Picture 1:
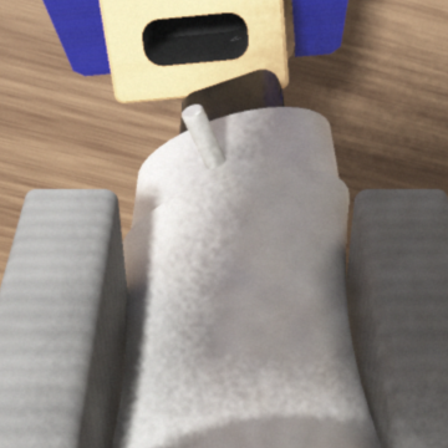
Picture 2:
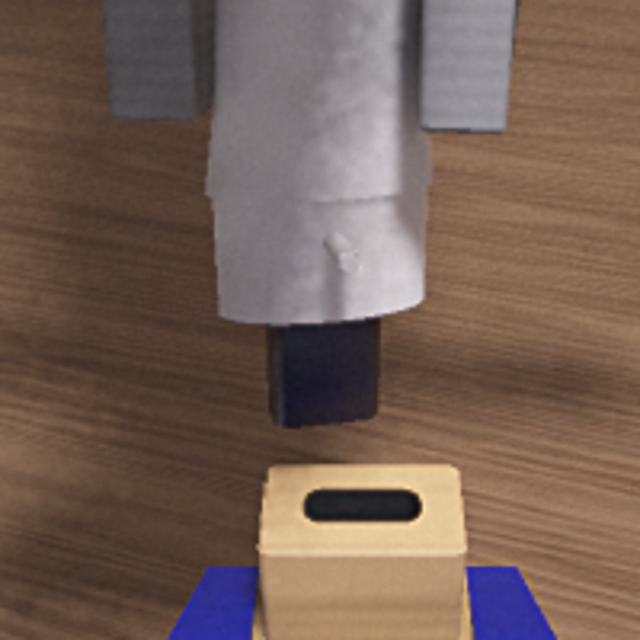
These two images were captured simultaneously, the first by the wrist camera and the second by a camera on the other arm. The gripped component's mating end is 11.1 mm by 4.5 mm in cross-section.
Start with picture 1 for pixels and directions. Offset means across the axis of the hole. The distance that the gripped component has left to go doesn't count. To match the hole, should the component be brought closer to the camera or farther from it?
Closer
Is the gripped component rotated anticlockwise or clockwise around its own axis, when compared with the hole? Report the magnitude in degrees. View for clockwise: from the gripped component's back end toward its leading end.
anticlockwise, 15°
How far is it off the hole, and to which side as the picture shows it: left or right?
5 mm to the right
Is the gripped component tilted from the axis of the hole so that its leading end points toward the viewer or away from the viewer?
toward
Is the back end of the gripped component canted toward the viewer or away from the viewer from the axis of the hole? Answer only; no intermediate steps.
away
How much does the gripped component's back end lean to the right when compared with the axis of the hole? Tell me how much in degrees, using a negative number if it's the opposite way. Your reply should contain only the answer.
1
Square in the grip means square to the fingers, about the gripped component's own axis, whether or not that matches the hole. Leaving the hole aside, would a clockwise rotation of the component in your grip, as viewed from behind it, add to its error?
No
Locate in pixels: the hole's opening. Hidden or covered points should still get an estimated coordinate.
(195,39)
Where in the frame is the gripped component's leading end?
(232,97)
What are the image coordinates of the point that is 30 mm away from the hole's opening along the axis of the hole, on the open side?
(182,139)
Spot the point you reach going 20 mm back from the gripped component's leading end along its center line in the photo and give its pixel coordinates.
(233,202)
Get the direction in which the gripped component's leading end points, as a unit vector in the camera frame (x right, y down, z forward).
[-0.01, -0.58, 0.81]
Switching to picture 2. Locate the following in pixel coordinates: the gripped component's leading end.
(324,415)
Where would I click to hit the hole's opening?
(362,505)
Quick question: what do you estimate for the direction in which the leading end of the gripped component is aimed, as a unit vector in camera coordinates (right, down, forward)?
[-0.01, 0.86, 0.51]
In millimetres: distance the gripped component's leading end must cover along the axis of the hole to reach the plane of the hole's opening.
8 mm
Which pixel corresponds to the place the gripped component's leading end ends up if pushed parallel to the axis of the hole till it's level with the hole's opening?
(326,479)
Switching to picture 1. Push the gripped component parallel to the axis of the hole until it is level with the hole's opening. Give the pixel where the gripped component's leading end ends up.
(232,72)
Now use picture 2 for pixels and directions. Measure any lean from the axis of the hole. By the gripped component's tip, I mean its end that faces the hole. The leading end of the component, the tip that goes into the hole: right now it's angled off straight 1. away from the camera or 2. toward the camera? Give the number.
2
